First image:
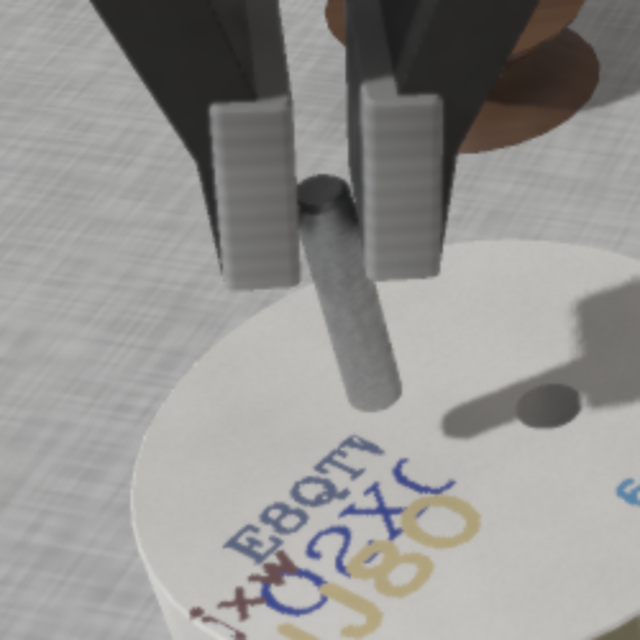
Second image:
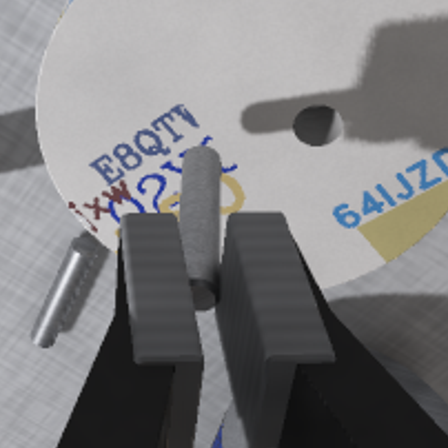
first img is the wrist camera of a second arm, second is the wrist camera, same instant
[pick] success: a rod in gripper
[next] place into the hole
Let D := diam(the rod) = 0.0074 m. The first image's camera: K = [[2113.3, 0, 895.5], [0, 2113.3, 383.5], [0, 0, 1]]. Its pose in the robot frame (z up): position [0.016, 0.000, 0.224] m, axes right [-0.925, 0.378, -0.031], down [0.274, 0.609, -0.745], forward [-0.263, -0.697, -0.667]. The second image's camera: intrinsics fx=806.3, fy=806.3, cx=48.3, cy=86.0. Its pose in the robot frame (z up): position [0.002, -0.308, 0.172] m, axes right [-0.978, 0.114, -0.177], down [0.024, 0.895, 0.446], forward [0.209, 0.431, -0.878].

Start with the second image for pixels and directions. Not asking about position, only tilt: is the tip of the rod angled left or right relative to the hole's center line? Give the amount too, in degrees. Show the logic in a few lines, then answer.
Tip at [201, 158]
30 mm back along its center line: [198, 267]
If it were straight, that would be at [200, 255]
The difference has a component of 3.9 px left
At about 6.2 px/mm, that's 3.9 / 6.2 = 0.6 mm
Its tail end leans asin(0.6 / 30) = 1° that way, so its tip points right
So: right, 1°
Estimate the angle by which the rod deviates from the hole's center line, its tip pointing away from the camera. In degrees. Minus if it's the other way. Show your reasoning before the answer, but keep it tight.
Tip at [201, 158]
30 mm back along its center line: [198, 267]
If it were straight, that would be at [200, 255]
The difference has a component of 12.3 px farther from the camera
At about 4.97 px/mm, that's 12.3 / 4.97 = 2.5 mm
Its tail end leans asin(2.5 / 30) = 5° that way, so its tip points closer to the camera
So: -5
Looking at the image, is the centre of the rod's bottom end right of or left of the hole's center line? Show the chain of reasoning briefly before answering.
Tip at [201, 158], hole at [317, 125]
Gap along the axis ≈ 11.0 mm
Pushed straight in, it lands at [202, 130]
Its miss has a component of 115.1 px left
Scale that way ≈ 5.07 px/mm
Offset = 115.1 / 5.07 = 22.7 mm
So: left
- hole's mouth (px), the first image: [549, 406]
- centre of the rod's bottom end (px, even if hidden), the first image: [376, 396]
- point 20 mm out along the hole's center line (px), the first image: [528, 297]
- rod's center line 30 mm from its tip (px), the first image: [330, 232]
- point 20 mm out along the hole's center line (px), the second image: [330, 180]
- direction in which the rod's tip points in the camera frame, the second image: [0.18, -0.52, 0.84]
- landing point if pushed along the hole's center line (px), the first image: [391, 455]
